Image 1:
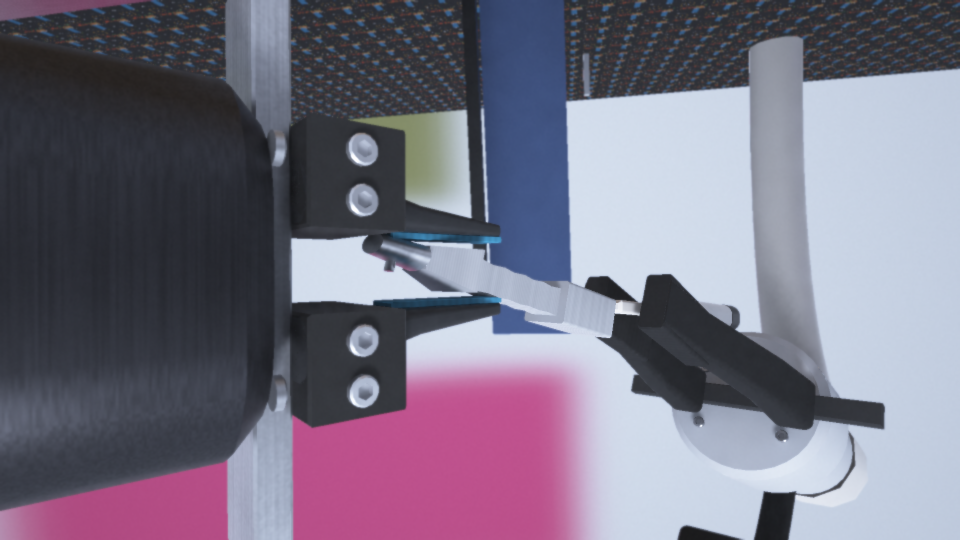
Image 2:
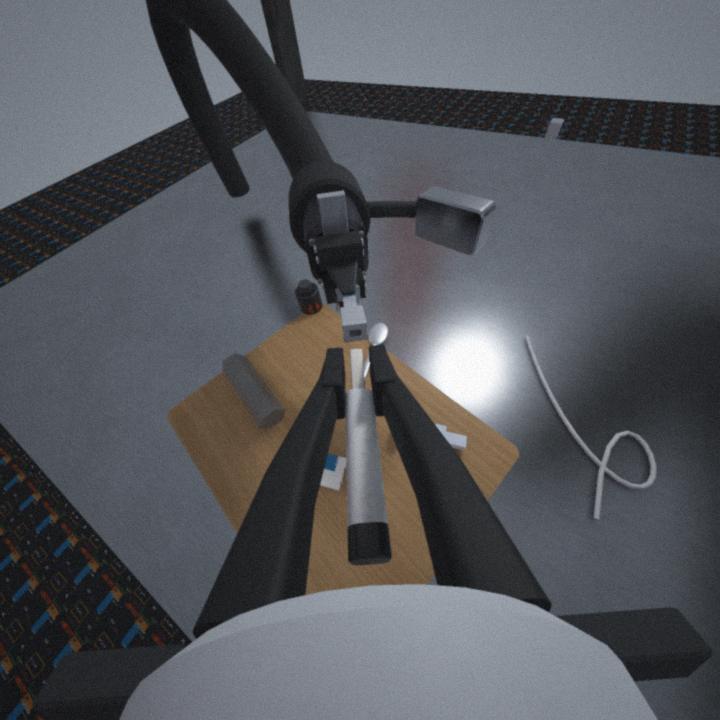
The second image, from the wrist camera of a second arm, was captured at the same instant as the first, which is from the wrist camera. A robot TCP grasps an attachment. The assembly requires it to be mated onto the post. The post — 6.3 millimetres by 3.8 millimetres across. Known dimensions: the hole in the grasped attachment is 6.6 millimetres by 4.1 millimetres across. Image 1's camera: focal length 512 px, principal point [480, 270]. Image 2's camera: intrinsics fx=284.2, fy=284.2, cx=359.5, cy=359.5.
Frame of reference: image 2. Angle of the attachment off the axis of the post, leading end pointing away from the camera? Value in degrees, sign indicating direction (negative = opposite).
-9

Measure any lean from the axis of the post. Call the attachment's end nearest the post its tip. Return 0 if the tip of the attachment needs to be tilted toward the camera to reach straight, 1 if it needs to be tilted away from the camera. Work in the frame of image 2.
1

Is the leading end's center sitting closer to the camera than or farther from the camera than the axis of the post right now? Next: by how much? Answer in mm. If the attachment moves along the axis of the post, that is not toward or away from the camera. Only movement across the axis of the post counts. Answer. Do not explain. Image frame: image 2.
4 mm closer

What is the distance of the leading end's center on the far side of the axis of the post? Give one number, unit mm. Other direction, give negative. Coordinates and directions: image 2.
-4

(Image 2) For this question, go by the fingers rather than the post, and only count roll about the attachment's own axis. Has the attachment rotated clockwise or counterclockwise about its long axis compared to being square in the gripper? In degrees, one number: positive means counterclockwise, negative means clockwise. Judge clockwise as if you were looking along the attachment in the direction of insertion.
1

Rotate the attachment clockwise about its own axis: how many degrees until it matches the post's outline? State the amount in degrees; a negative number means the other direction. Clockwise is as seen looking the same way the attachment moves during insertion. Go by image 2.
-2

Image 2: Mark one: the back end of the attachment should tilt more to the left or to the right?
right
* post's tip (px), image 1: [611, 306]
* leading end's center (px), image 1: [594, 317]
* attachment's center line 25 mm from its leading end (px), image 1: [536, 298]
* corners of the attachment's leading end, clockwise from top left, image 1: [578, 298], [617, 299], [611, 338], [572, 334]
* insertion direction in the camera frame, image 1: [0.70, 0.11, 0.70]
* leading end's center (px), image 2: [355, 333]
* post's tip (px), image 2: [355, 350]
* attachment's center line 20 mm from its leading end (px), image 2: [352, 315]
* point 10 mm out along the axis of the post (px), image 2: [355, 337]
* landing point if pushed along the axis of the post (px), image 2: [356, 345]
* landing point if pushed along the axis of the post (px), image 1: [612, 318]
